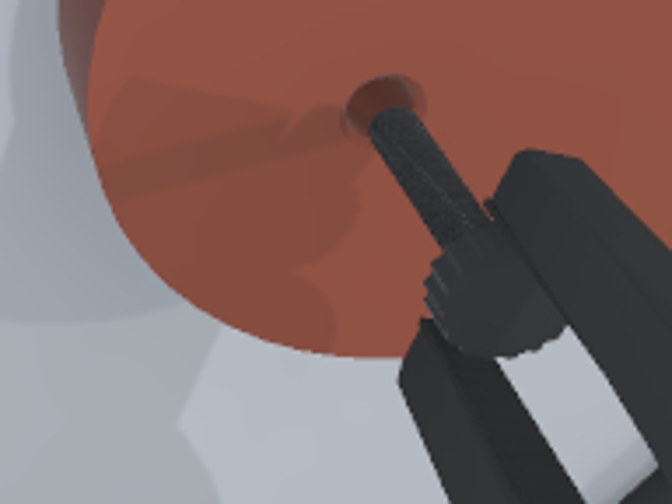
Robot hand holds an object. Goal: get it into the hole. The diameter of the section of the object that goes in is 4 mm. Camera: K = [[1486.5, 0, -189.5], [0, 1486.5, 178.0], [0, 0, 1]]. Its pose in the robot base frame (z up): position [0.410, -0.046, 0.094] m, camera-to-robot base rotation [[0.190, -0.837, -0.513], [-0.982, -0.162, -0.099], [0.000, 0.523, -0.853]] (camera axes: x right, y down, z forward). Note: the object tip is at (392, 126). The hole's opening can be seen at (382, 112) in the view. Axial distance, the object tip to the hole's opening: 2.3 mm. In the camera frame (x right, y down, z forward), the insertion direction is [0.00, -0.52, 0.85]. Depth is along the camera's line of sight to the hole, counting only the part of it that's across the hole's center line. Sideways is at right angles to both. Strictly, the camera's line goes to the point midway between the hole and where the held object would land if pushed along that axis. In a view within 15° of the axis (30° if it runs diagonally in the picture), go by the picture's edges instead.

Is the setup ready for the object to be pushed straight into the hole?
Yes. It's lined up and straight, so push it straight in.
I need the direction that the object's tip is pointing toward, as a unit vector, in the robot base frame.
[0.00, 0.00, -1.00]
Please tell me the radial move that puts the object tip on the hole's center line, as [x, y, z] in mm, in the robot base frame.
[0.0, 0.0, 0.0]
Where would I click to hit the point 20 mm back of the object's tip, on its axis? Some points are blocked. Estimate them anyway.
(490, 271)
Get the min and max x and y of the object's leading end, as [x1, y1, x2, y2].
[368, 105, 417, 147]
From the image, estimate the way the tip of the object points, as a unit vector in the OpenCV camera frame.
[0.00, -0.52, 0.85]
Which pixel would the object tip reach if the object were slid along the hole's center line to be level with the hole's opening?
(382, 112)
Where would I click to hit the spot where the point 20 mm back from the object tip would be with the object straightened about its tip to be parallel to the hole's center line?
(490, 271)
